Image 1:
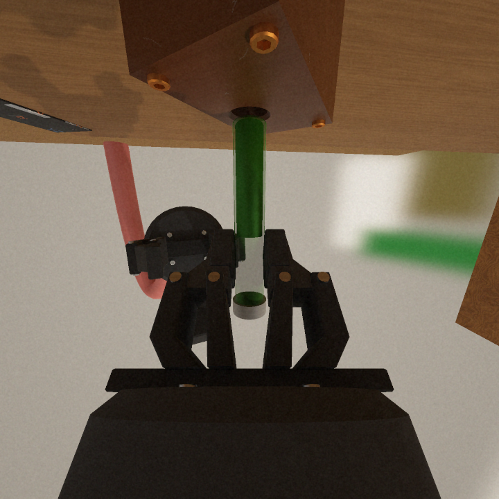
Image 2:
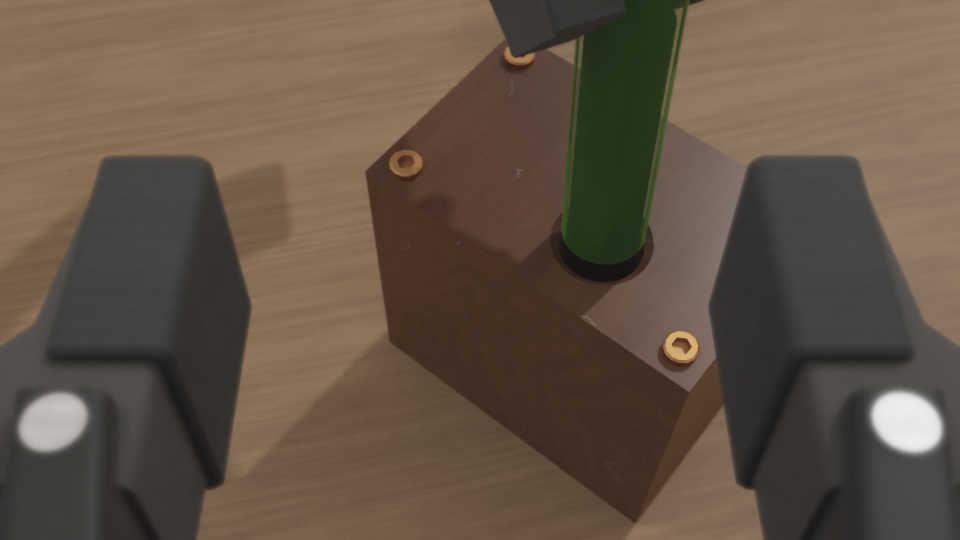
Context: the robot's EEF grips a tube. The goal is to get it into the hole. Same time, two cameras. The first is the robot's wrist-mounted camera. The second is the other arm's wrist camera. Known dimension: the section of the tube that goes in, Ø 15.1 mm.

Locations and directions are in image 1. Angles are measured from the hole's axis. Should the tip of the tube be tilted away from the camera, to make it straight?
No
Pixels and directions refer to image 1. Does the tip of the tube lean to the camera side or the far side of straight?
It leans to the far side, by 3.6°.
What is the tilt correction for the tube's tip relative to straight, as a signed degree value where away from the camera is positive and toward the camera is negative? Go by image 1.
-3.6°
